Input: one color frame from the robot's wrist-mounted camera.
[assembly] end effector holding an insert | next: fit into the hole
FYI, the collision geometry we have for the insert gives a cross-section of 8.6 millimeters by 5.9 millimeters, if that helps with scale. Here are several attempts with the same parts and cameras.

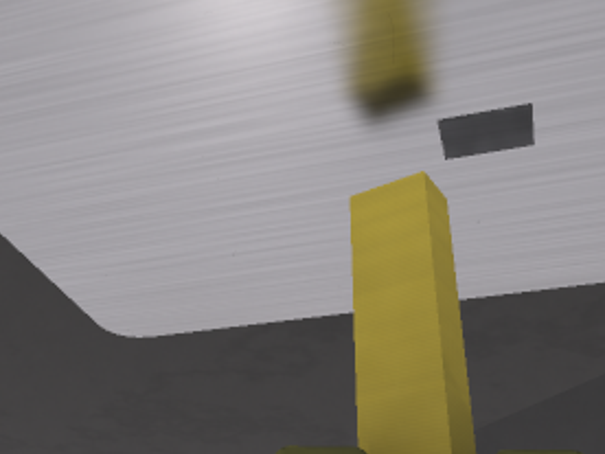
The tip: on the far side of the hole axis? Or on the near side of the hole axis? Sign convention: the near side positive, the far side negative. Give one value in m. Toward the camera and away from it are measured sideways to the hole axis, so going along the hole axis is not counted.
-0.0002
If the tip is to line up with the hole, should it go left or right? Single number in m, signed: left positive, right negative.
-0.0101
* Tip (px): x=398, y=197
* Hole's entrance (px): x=486, y=132
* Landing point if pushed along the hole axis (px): x=394, y=146

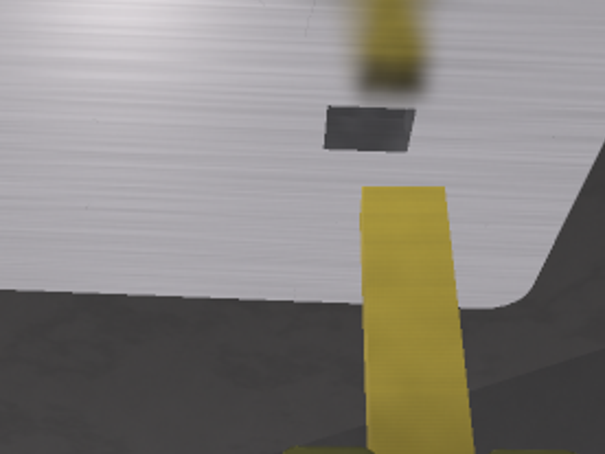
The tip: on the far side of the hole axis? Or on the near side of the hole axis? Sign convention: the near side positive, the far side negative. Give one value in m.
-0.0016
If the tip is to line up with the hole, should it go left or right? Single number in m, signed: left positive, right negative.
0.0031
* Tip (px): x=400, y=202
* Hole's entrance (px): x=368, y=129
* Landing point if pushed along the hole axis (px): x=396, y=137

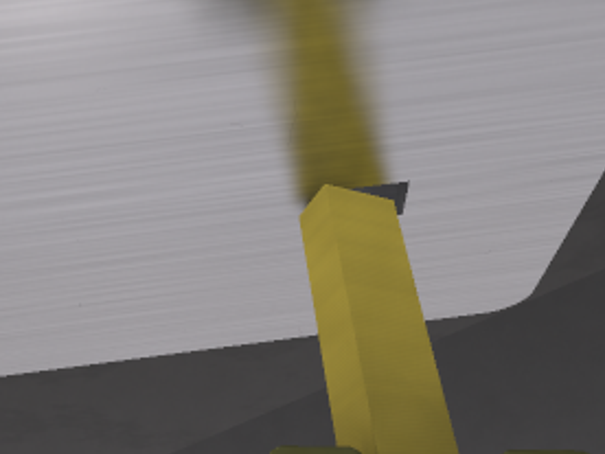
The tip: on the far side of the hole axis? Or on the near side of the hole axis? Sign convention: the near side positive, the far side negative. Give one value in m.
0.0010
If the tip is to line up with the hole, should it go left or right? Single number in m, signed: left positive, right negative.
-0.0018
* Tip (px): x=346, y=208
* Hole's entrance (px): x=361, y=204
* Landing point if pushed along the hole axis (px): x=344, y=202

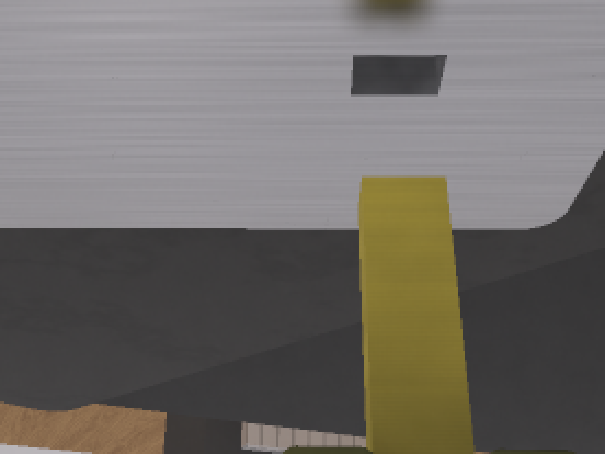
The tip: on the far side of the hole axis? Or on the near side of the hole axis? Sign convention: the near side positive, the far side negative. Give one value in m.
-0.0034
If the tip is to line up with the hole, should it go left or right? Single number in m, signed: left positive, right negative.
-0.0002
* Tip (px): x=400, y=192
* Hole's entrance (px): x=397, y=75
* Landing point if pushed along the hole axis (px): x=395, y=94

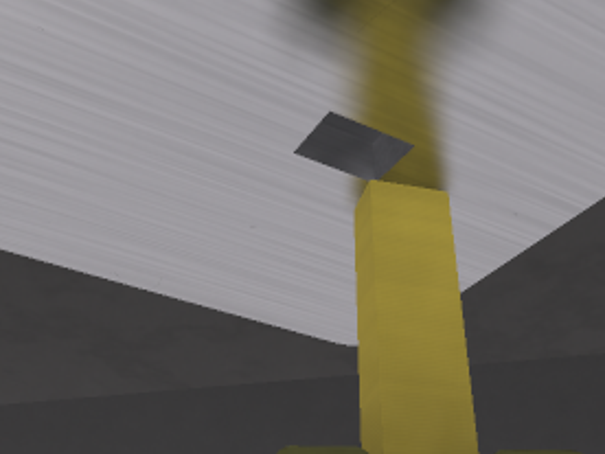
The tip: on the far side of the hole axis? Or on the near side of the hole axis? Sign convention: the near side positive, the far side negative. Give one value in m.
-0.0090
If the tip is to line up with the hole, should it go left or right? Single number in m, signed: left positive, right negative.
0.0045
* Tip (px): x=400, y=201
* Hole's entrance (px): x=353, y=149
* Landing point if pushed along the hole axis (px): x=399, y=200

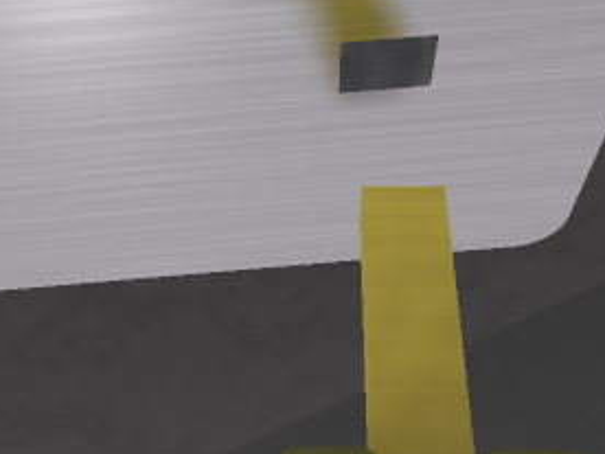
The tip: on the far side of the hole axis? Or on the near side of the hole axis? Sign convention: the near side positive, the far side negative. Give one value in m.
-0.0111
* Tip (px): x=400, y=202
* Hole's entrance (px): x=387, y=65
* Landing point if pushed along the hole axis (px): x=387, y=136

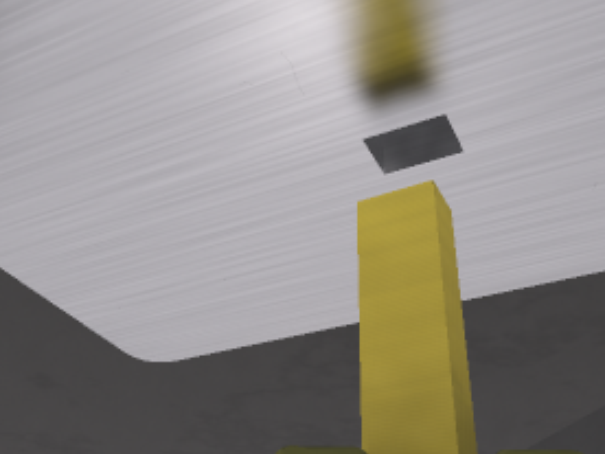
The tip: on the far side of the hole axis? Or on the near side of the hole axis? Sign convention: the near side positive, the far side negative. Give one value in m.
0.0007
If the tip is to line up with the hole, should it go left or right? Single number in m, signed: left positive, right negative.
-0.0016
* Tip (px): x=404, y=206
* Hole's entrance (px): x=413, y=145
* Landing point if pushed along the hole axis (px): x=399, y=142

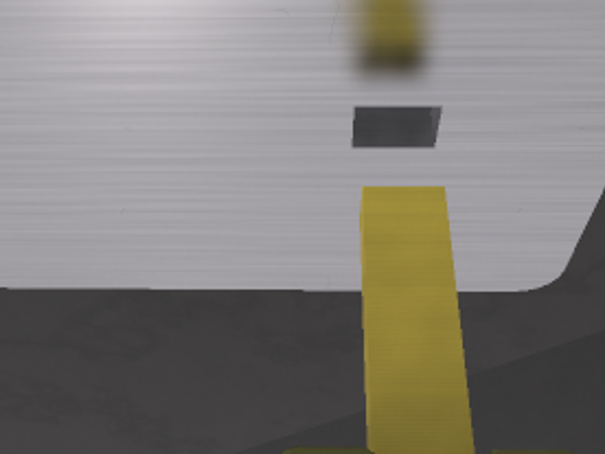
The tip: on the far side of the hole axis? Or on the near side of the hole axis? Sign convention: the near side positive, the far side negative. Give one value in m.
0.0000
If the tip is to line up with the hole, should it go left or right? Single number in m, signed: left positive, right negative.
0.0000
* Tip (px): x=400, y=202
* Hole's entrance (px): x=395, y=127
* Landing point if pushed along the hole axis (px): x=395, y=127
